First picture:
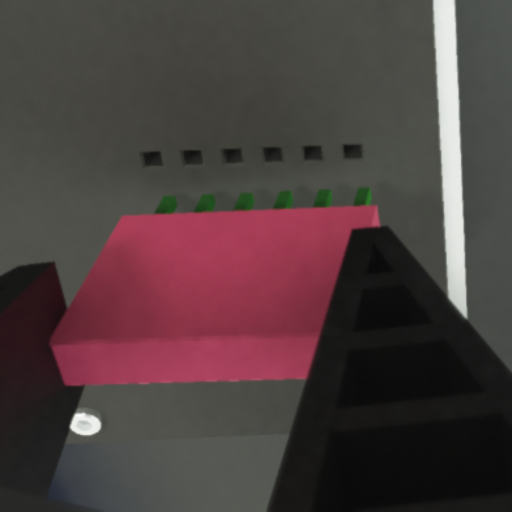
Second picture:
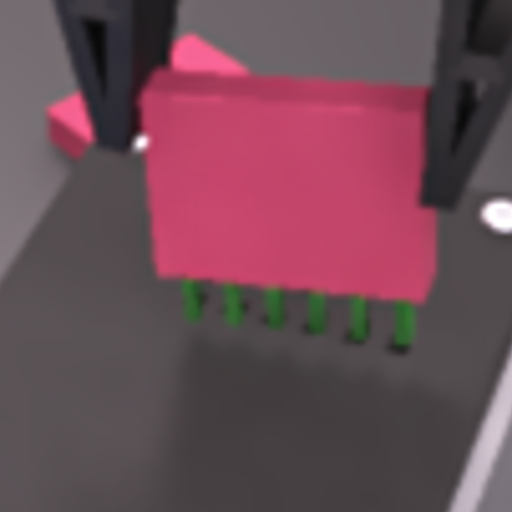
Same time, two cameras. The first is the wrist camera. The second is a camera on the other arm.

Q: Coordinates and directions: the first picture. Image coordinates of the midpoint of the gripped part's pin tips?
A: (267, 196)
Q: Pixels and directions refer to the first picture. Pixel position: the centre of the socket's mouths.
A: (252, 156)
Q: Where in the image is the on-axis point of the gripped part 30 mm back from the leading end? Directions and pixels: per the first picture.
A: (205, 348)
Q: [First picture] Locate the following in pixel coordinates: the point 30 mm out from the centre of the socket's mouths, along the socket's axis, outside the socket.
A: (219, 321)
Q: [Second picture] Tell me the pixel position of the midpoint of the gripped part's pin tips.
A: (297, 328)
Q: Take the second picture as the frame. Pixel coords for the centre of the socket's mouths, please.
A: (295, 321)
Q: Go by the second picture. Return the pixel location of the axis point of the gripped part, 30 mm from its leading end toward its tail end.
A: (285, 105)
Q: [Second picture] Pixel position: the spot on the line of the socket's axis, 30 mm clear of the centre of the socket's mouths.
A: (300, 120)
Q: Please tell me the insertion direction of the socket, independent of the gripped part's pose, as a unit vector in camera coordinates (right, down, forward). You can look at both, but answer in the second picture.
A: [0.06, 0.73, 0.68]
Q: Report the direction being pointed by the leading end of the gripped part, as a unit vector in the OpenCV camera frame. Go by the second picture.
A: [0.11, 0.81, 0.58]
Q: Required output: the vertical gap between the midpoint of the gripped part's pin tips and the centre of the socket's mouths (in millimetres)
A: 2.9 mm
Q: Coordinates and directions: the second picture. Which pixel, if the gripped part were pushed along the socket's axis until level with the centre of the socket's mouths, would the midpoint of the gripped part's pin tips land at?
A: (297, 347)
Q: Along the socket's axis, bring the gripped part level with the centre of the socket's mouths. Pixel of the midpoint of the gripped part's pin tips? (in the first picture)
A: (269, 182)
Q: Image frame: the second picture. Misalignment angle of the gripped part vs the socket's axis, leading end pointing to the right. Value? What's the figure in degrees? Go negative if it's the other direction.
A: 3.6
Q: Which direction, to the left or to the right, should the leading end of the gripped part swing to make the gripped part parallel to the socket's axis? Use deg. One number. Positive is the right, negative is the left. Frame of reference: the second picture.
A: -3.6
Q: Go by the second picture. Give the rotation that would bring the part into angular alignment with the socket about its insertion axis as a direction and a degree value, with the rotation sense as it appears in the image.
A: clockwise 4.0 deg
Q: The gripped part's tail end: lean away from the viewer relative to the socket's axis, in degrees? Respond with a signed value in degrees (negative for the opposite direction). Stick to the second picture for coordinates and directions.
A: 7.1
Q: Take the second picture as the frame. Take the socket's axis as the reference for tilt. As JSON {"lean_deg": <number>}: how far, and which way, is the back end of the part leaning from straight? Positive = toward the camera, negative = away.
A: {"lean_deg": -7.1}
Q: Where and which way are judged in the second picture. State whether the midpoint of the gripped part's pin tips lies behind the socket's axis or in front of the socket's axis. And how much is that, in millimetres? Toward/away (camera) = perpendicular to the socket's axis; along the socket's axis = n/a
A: in front, 4.6 mm
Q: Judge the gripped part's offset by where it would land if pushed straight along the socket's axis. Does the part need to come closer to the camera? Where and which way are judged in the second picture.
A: No.
